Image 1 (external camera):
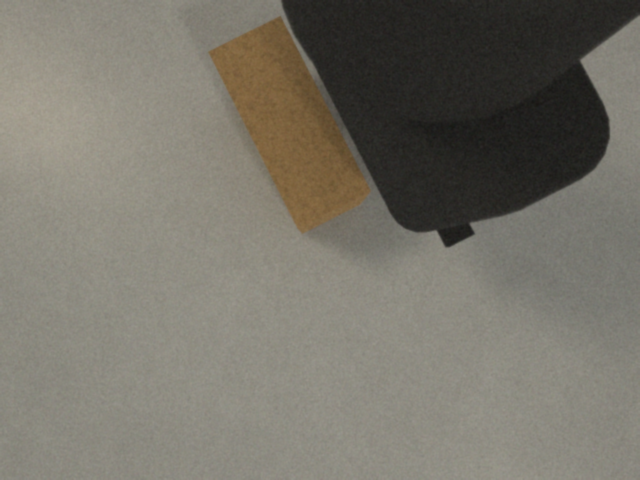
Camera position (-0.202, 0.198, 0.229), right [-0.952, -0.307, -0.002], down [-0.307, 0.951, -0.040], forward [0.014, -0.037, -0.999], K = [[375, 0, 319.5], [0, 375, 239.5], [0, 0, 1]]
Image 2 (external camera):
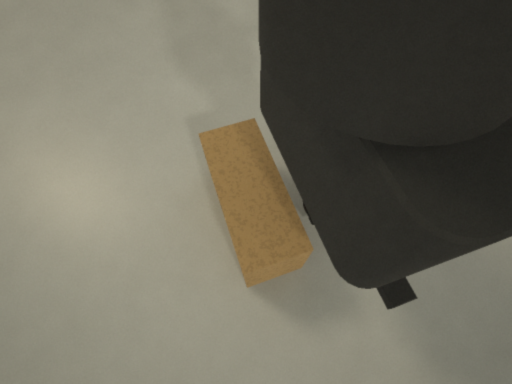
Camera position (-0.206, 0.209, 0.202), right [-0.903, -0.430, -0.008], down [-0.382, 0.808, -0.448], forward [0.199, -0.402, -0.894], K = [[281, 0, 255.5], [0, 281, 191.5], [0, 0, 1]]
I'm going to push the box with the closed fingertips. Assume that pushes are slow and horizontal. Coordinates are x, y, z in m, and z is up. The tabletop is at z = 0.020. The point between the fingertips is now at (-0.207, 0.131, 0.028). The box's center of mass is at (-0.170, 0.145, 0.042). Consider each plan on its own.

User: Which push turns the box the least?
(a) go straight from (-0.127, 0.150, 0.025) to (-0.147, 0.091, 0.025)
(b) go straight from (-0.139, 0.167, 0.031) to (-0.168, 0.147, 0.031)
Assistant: (b)

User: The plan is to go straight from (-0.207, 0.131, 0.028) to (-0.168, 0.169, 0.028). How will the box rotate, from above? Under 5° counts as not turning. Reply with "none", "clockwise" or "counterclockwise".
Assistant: clockwise

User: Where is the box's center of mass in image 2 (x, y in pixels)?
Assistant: (250, 202)

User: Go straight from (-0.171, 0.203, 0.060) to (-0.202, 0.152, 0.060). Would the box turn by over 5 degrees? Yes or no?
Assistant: Yes

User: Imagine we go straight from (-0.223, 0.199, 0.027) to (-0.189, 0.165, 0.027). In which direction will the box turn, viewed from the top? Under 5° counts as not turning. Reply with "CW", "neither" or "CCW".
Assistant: neither

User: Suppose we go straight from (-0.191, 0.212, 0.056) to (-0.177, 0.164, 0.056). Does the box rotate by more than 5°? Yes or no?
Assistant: Yes

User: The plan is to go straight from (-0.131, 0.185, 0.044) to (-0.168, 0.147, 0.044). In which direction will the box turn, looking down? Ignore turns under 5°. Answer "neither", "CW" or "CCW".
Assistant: neither

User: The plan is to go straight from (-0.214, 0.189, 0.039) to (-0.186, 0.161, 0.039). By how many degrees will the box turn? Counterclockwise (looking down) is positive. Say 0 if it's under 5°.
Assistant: 0

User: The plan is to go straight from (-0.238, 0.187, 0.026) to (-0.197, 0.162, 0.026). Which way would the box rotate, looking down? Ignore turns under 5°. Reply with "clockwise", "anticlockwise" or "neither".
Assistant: neither

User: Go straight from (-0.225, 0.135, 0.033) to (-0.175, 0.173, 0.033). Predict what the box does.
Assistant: It slides, and turns clockwise by about 40° (seen from above).
